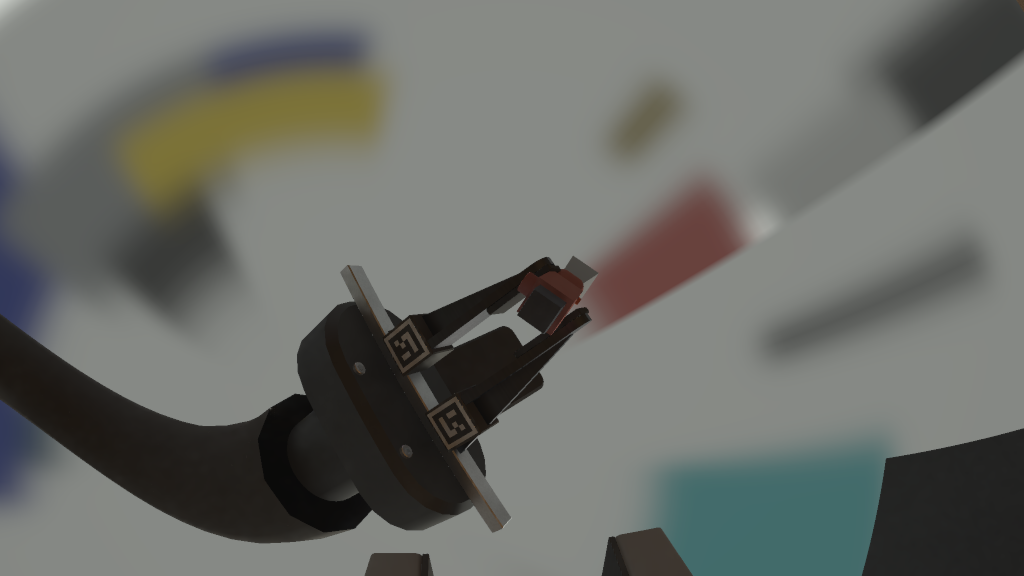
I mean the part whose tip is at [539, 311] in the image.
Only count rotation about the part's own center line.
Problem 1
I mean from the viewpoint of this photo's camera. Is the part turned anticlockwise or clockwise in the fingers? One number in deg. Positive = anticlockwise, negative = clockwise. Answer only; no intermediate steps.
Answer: 20
